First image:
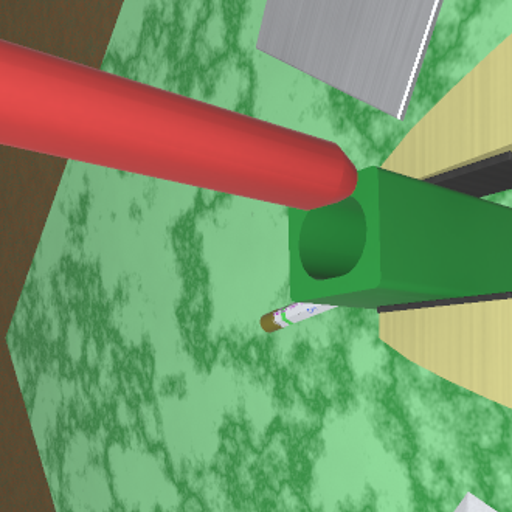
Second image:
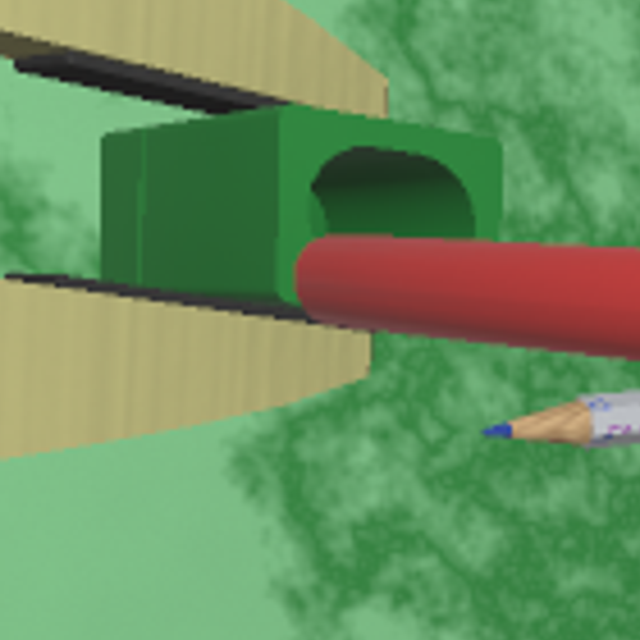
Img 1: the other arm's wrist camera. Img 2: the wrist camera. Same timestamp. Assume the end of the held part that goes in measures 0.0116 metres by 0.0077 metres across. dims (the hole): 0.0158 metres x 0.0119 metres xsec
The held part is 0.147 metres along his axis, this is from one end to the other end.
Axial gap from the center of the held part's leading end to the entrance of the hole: 3 mm
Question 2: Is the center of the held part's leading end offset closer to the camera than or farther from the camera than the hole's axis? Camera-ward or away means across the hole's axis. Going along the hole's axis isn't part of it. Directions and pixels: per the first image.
Closer
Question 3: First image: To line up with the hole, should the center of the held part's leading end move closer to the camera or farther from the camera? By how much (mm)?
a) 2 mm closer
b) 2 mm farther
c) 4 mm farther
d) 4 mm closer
c
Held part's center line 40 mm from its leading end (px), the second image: [588, 299]
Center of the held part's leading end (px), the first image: [342, 183]
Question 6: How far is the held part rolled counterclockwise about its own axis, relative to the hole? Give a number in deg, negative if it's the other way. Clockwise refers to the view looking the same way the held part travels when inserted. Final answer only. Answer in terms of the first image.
6
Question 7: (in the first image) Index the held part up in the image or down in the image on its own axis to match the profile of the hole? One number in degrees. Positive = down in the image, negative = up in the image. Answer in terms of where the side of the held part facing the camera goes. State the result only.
6
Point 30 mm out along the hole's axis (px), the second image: [552, 210]
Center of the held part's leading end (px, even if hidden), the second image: [336, 279]
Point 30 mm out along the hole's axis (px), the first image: [127, 200]
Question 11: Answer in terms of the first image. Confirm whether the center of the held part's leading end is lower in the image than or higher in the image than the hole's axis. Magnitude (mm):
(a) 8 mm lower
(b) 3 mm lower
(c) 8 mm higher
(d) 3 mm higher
c
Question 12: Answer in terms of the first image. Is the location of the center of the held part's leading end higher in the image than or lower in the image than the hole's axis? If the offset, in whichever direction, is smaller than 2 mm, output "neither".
Higher
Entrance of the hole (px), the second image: [394, 217]
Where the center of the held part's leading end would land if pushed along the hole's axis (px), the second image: [324, 279]
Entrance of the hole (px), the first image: [330, 238]
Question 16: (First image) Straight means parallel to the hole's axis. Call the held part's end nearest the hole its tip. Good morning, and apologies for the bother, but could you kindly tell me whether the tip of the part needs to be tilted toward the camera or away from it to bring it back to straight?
Away
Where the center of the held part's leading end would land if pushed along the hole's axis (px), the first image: [358, 187]
